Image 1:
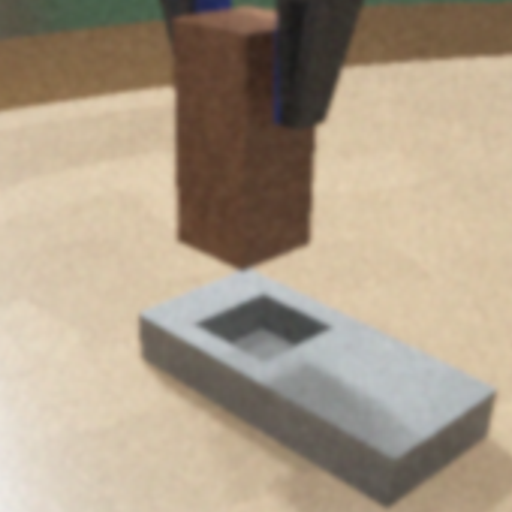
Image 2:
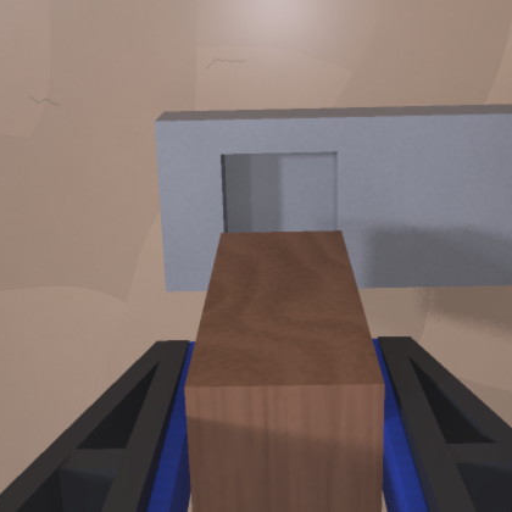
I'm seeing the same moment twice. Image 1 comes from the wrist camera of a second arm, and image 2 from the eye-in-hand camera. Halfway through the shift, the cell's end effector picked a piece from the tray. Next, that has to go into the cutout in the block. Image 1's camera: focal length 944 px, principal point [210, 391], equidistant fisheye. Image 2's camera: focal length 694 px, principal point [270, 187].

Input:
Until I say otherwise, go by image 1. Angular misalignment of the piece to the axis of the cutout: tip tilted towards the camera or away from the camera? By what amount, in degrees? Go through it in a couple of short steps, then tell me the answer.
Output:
Tip at [243, 242]
30 mm back along its center line: [246, 85]
If it were straight, that would be at [246, 85]
The difference has a component of 0.0 px towards the camera
At about 1.47 px/mm, that's 0.0 / 1.47 = 0.0 mm
Its back end leans asin(0.0 / 30) = 0° that way
=> 0°
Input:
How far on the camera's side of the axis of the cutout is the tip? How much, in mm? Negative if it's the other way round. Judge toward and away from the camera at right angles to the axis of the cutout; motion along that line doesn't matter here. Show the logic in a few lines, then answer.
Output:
Image 1: tip at [243, 242], cutout at [263, 325]
Image 2: tip at [282, 287], cutout at [280, 209]
Let g be the gap along the axis, d the offset away from image 1's camera, and s the offset to the right in image 1
s ≈ -4.3 mm
In image 1 it looks 15.1 mm out along the axis: 0.87 g + 0.49 d + 0.01 s = 15.1
In image 2 it looks 11.7 mm out along the axis: 0.29 g - 0.68 d - 0.67 s = 11.7
Solving: g = 19.9 mm, d = -4.5 mm
=> 4.5
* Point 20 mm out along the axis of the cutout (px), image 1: [266, 233]
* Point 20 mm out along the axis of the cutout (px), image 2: [280, 249]
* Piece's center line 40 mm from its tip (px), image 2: [285, 460]
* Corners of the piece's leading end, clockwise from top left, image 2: [221, 232], [341, 230], [341, 340], [225, 342]
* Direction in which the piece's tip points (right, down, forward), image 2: [0.01, -0.26, 0.97]
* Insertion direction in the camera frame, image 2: [0.01, -0.26, 0.97]
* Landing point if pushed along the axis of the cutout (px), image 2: [281, 242]
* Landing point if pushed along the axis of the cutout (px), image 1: [241, 336]
